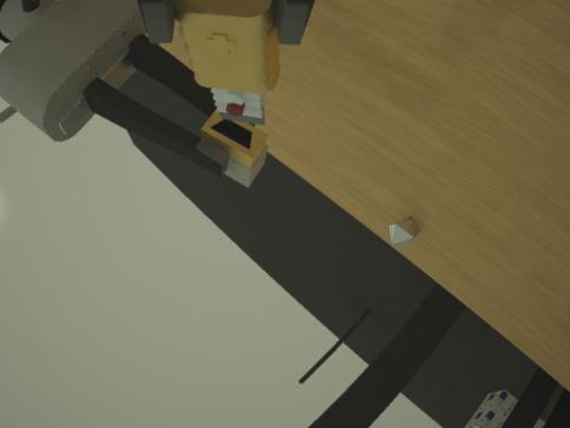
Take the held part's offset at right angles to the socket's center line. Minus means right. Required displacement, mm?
5 mm
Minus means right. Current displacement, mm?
-5 mm
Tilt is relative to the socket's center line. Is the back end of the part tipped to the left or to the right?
left
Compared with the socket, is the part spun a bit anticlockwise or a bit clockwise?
anticlockwise
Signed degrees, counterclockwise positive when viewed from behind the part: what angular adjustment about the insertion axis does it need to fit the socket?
-18.0
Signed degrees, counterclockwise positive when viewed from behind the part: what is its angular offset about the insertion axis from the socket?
+18.0
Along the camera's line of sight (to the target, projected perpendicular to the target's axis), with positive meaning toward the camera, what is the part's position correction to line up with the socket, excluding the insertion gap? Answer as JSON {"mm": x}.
{"mm": -6}
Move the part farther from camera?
Yes
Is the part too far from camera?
No
